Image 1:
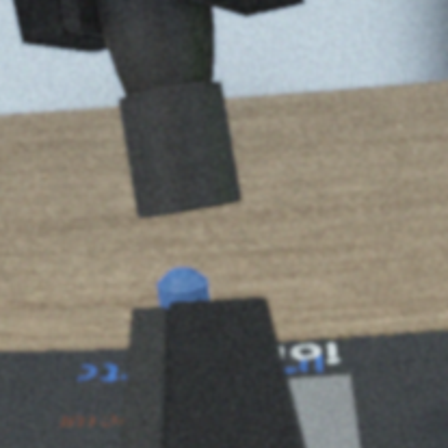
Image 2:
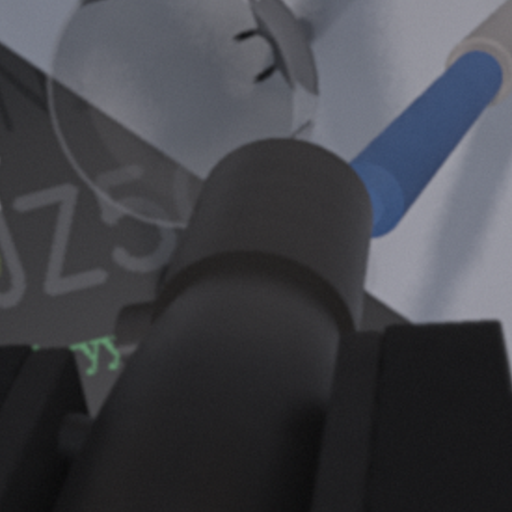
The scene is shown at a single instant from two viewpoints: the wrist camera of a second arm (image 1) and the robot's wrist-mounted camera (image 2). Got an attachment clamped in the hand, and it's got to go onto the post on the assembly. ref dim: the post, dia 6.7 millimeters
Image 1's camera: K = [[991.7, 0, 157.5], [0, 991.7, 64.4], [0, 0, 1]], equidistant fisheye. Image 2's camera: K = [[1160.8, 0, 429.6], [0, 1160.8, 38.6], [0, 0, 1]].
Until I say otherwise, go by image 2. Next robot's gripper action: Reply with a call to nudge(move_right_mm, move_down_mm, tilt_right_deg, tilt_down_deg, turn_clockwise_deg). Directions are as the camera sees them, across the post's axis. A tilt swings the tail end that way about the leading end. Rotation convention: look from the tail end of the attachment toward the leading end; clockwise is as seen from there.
nudge(3.1, 2.4, -11, -13, 0)
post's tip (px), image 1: (181,272)
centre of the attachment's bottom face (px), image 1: (189,209)
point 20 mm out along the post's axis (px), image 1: (166,124)
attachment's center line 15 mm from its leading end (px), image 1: (169,91)
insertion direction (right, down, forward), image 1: [0.10, 0.98, 0.16]
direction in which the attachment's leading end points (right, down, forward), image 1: [0.16, 0.98, -0.13]
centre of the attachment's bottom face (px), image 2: (286,212)
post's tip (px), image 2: (361,206)
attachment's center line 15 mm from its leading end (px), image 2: (253,337)
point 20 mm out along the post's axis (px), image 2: (279,297)
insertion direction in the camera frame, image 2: [0.22, -0.17, 0.96]
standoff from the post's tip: 9.6 mm
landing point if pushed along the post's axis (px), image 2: (325,176)
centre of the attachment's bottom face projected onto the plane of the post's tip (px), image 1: (196,281)
